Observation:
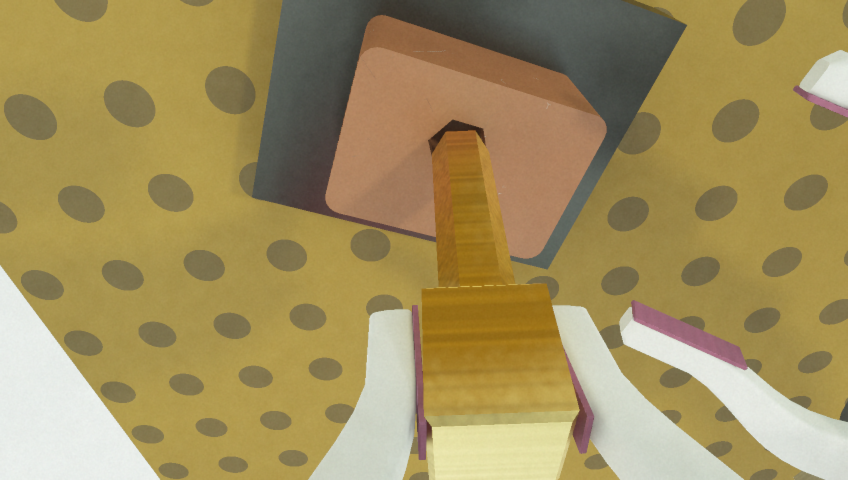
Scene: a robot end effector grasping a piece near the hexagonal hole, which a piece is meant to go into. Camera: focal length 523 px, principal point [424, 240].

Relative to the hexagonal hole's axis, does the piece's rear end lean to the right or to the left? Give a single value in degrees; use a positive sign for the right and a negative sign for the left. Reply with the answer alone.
-3
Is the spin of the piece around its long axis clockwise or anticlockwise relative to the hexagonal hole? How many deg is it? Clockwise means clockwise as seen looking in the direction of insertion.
20° anticlockwise
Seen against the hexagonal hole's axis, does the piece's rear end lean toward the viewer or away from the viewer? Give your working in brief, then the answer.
If it were straight, the piece would be seen about 26° from end-on
It's seen about 33° from end-on
Its rear end leans 33 - 26 = 7° away from the viewer, so its tip points toward the viewer
Final answer: Away
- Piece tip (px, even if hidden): [460, 151]
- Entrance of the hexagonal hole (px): [458, 148]
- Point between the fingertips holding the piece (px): [477, 319]
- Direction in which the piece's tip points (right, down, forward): [-0.02, -0.67, 0.74]
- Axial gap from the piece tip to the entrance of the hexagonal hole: 2.6 mm
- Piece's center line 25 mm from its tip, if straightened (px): [470, 202]
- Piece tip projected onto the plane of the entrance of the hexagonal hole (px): [459, 147]
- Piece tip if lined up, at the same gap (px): [459, 153]
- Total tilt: 7°
